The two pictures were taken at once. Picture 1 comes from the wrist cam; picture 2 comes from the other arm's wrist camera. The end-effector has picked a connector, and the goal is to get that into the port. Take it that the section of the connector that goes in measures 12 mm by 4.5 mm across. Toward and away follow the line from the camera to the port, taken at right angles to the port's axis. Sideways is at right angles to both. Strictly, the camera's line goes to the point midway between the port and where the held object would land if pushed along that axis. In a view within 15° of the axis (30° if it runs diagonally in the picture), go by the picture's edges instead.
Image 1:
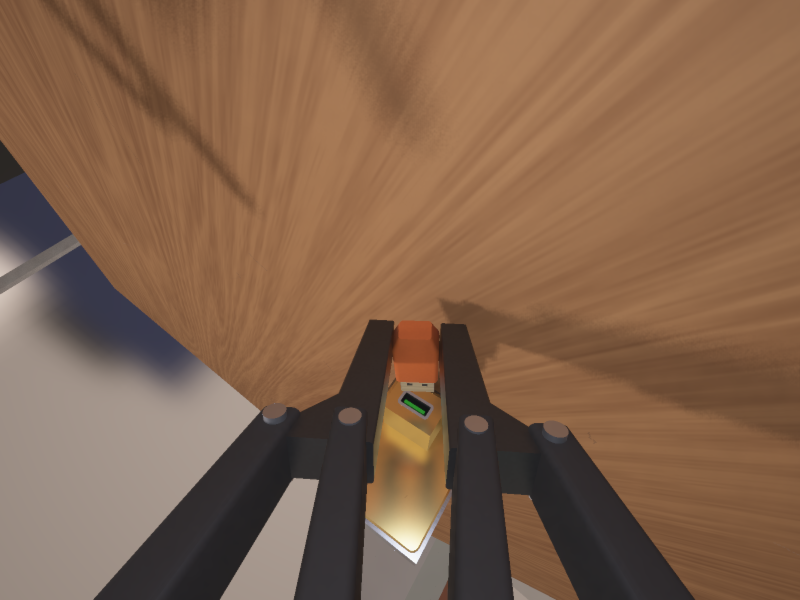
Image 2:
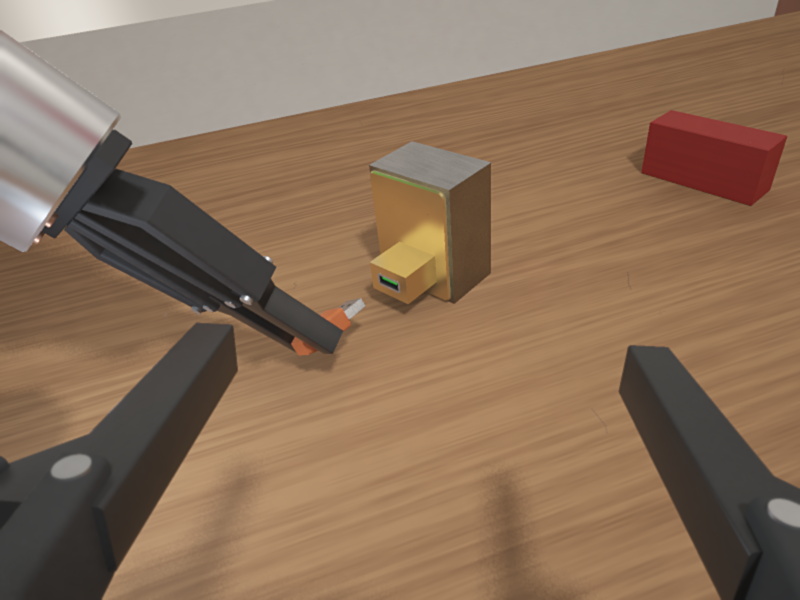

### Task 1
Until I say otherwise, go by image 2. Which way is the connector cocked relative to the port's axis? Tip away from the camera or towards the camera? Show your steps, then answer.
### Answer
If it were straight, the connector would be seen about 60° from end-on
It's seen about 58° from end-on
Its back end leans 60 - 58 = 2° towards the camera, so its tip points away from the camera
So: away
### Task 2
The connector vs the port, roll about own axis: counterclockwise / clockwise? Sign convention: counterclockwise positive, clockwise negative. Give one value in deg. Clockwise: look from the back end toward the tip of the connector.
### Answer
30
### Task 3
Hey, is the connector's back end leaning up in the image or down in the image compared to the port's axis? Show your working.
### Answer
Tip at (356,303)
30 mm back along its center line: (310,340)
If it were straight, that would be at (308,338)
The difference has a component of 3.1 px down in the image
At about 2.29 px/mm, that's 3.1 / 2.29 = 1.4 mm
Its back end leans asin(1.4 / 30) = 3° that way, so its tip points up in the image
So: down
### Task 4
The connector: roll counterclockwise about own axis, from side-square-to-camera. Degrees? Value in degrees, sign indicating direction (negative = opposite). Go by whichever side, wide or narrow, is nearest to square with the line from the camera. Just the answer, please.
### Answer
-16
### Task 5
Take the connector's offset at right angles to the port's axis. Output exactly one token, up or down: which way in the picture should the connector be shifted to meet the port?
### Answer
down
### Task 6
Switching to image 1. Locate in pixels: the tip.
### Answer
(417,386)
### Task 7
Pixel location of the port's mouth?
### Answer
(415,404)
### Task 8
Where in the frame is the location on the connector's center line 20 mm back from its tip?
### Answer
(416,358)
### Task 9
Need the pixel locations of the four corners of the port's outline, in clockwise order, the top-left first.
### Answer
(406,392), (431,407), (425,416), (400,401)
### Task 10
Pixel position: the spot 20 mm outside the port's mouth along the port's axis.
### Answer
(416,384)
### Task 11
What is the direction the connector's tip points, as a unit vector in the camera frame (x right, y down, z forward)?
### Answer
[0.06, 0.62, 0.78]
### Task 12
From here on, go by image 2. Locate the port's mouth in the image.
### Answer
(388,283)
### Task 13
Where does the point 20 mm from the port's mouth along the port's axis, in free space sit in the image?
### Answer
(360,304)
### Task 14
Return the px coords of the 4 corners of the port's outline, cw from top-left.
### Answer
(379,275), (397,283), (398,291), (380,282)
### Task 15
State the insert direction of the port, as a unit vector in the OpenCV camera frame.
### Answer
[0.66, -0.51, 0.55]
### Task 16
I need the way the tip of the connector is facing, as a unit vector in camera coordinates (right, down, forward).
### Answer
[0.61, -0.53, 0.59]
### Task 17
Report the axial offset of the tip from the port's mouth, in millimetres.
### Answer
21.5
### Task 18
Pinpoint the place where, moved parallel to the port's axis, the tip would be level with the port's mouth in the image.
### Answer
(387,280)
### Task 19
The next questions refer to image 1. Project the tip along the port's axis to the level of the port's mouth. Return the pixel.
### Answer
(416,407)
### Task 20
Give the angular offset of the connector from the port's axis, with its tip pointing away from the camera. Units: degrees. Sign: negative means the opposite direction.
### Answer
-2
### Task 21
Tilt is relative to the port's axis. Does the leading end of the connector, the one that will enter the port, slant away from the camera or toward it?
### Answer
toward
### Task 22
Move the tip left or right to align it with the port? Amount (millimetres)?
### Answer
0.4 mm left
